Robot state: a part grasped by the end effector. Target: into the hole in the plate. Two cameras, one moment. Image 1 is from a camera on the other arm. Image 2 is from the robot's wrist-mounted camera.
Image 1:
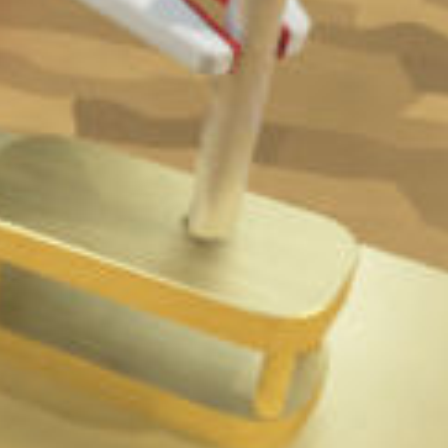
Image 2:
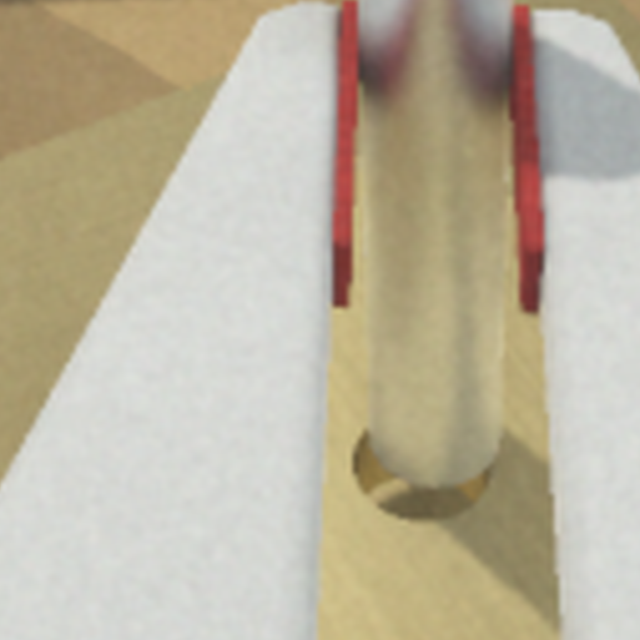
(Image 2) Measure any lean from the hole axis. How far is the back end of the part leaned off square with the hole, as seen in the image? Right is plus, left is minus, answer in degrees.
-2.4°
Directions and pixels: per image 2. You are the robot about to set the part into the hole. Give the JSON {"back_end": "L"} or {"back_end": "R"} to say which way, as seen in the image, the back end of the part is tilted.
{"back_end": "L"}
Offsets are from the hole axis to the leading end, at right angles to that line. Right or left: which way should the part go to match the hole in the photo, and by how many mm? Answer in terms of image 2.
Left, 1 mm
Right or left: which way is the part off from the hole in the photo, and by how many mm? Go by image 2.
Right, 1 mm
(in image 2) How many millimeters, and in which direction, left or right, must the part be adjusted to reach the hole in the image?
1 mm, left
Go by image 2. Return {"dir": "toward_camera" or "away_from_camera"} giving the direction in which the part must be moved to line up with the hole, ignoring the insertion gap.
{"dir": "toward_camera"}
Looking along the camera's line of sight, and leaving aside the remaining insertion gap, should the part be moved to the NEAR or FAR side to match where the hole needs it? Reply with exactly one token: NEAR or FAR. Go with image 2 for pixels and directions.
NEAR
